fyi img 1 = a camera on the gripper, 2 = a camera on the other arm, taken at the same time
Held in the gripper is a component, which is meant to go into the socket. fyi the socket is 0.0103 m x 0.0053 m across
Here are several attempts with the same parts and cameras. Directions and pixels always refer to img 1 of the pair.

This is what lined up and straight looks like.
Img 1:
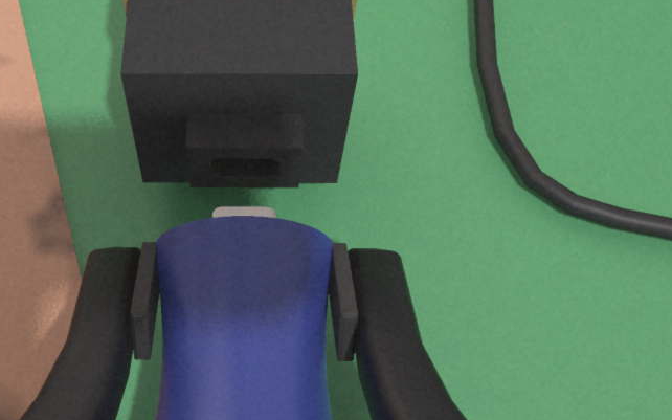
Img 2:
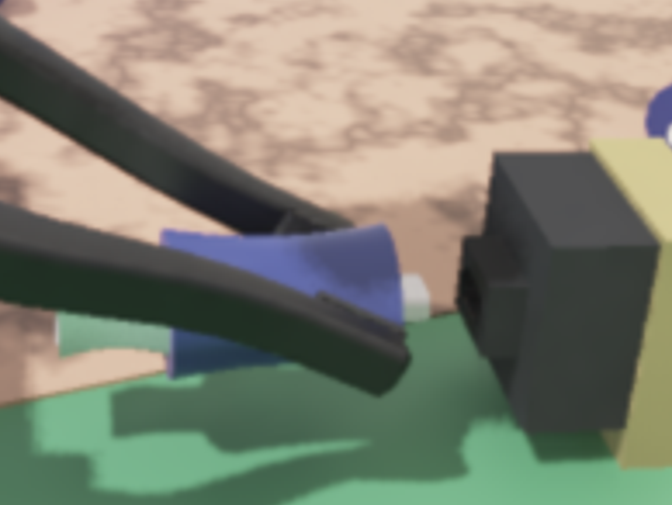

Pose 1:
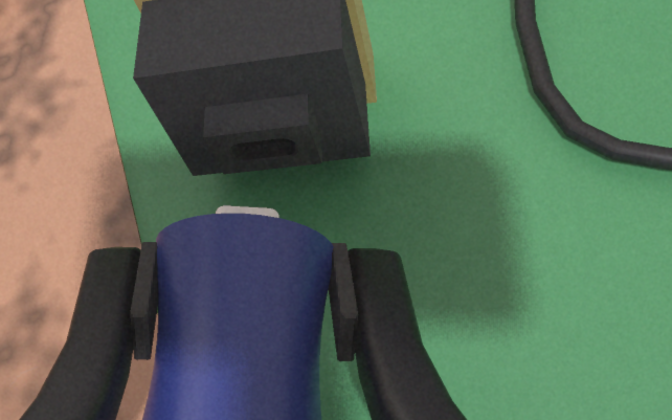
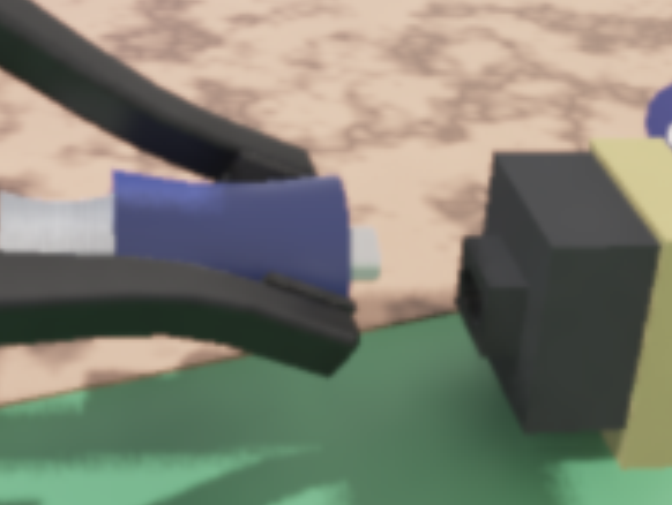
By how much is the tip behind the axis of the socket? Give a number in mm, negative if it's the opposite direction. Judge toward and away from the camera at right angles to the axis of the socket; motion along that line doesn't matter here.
-6.6
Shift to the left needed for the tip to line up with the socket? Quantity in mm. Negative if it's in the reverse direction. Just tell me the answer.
-2.3
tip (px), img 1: [247, 213]
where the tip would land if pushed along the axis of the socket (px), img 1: [249, 127]
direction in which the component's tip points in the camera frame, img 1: [0.07, -0.82, 0.57]

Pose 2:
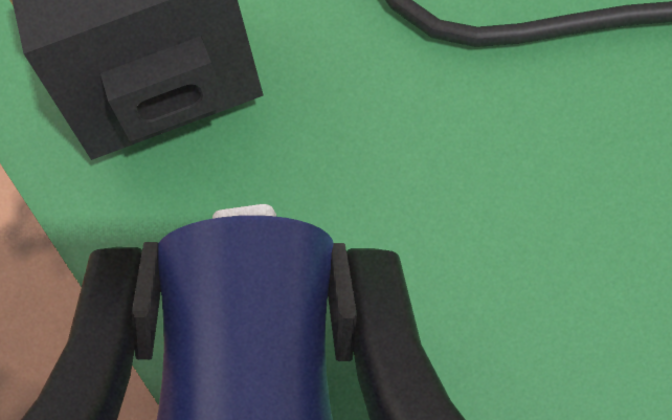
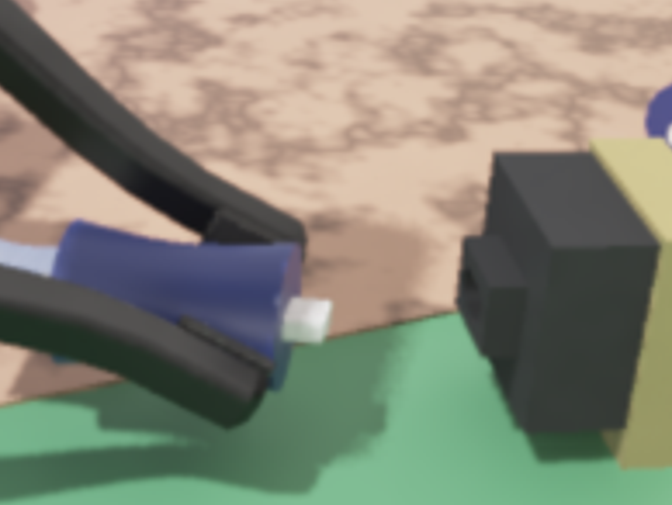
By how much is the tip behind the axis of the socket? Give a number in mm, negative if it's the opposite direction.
+0.9
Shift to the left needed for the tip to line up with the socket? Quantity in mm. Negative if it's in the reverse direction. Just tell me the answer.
+5.0
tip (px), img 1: [244, 213]
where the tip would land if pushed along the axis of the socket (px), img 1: [200, 96]
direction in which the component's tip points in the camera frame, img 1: [0.01, -0.84, 0.55]

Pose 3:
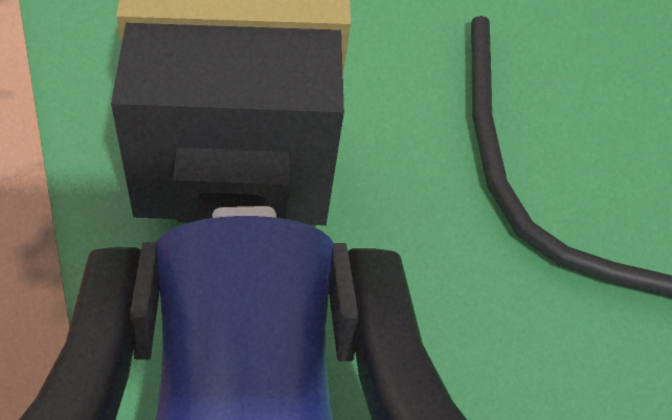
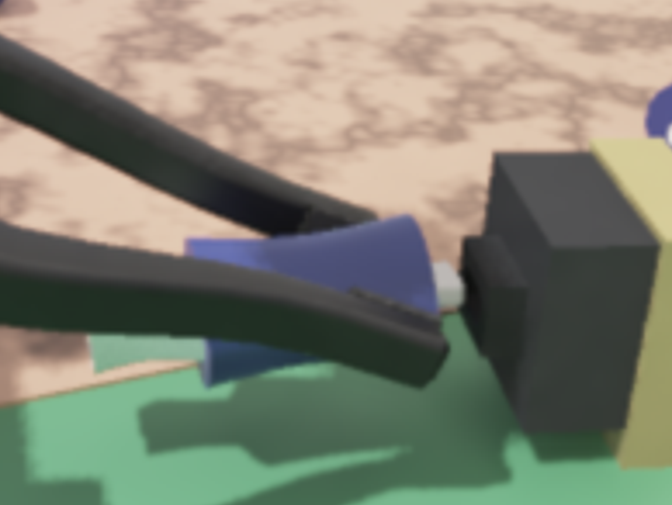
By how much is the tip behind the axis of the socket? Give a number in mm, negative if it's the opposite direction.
-3.4
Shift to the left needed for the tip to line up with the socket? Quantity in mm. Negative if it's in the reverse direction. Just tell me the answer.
+2.0
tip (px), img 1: [244, 213]
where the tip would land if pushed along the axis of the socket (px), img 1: [245, 192]
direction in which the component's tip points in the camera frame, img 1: [0.01, -0.84, 0.55]

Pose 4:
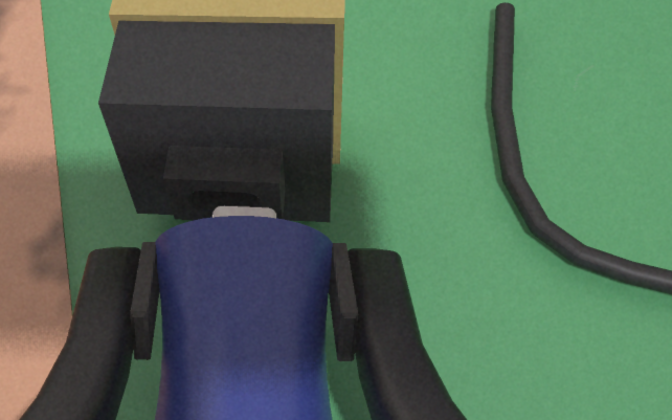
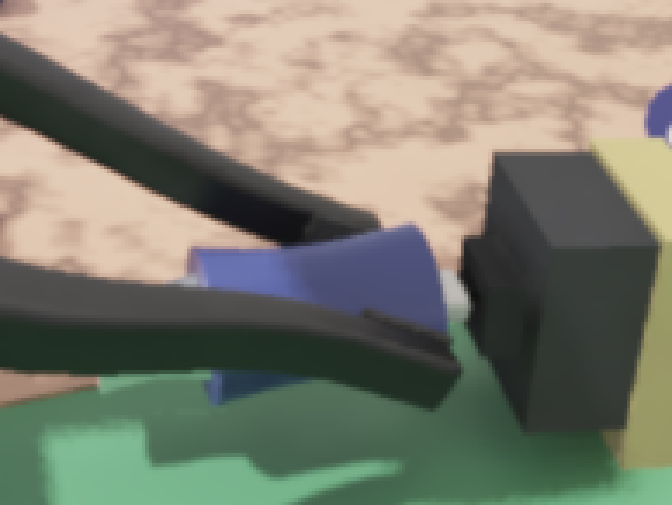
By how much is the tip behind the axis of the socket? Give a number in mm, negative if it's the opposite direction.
-2.6
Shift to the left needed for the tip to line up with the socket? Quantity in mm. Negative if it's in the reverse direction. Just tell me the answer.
+3.0
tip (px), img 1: [244, 213]
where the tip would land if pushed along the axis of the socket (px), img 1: [246, 195]
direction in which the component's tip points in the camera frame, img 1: [0.01, -0.84, 0.55]

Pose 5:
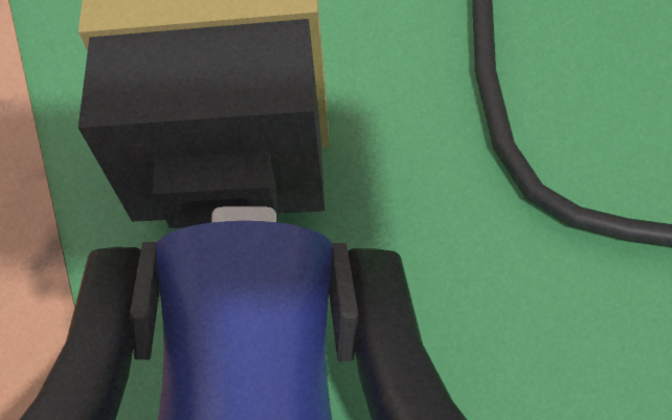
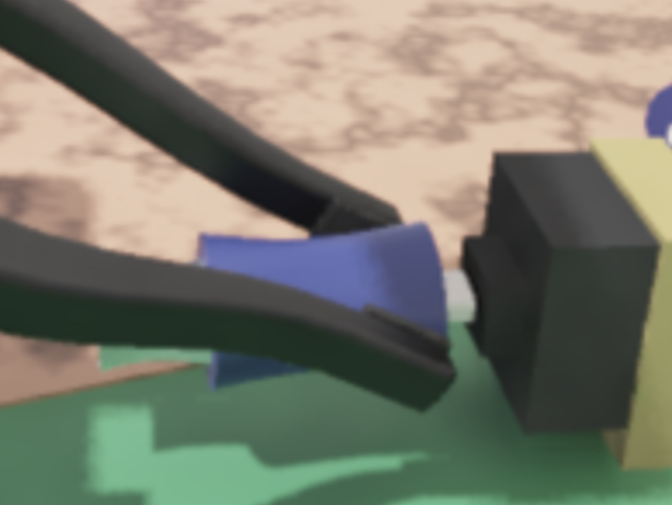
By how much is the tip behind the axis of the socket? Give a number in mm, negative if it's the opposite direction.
-3.1
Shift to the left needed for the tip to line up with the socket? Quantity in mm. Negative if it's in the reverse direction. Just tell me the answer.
+3.9
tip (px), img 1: [244, 212]
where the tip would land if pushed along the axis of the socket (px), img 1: [244, 199]
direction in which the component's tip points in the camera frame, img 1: [0.00, -0.87, 0.50]
